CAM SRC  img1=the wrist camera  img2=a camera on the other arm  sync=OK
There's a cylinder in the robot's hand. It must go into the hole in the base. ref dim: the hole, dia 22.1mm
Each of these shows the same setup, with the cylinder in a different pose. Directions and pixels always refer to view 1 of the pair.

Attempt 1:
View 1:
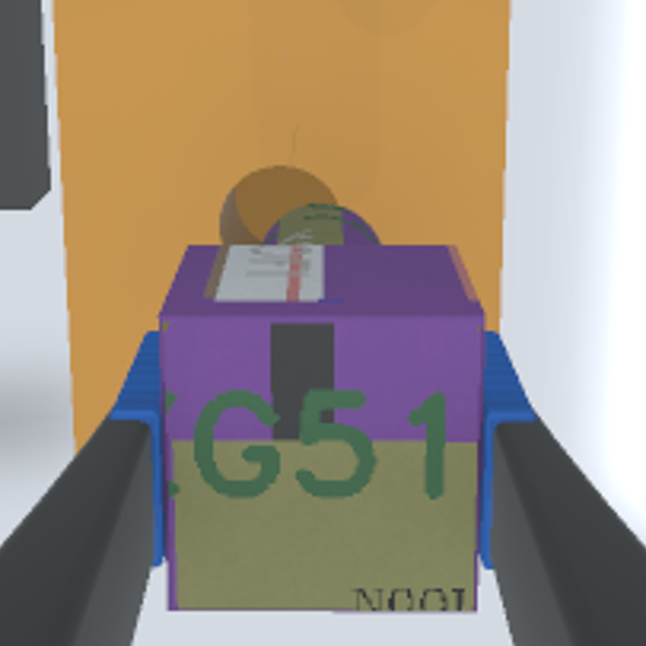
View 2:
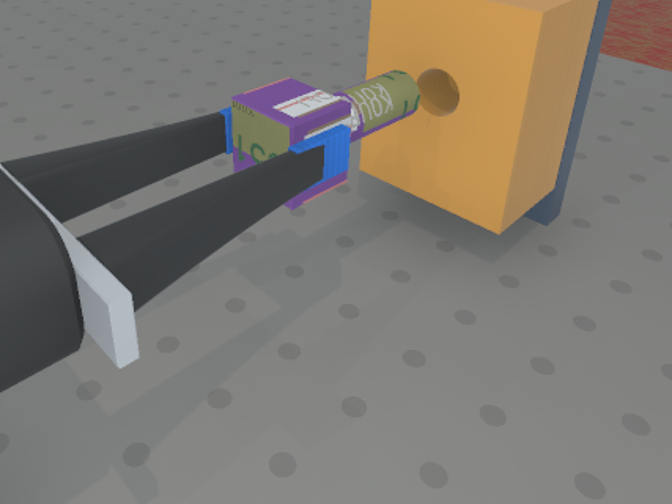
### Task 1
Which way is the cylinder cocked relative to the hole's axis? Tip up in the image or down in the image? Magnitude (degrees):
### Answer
0°
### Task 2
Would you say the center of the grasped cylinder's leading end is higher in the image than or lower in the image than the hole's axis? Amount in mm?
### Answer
lower, 2.2 mm
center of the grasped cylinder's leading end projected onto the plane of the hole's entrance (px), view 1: (324, 240)

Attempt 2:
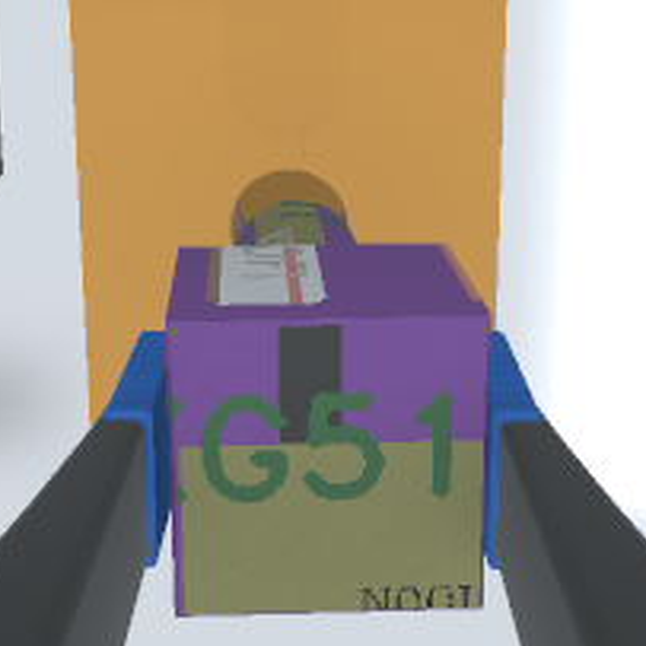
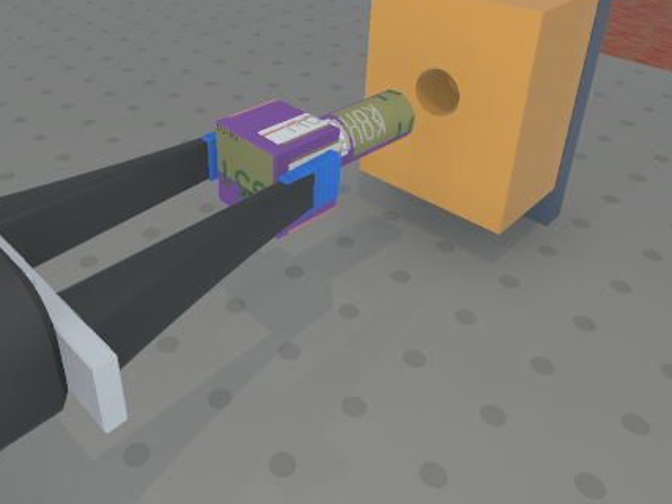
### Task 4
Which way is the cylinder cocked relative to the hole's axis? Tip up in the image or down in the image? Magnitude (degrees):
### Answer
0°
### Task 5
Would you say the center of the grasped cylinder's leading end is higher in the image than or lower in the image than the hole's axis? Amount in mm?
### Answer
higher, 1.5 mm
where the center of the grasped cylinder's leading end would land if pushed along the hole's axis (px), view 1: (298, 219)
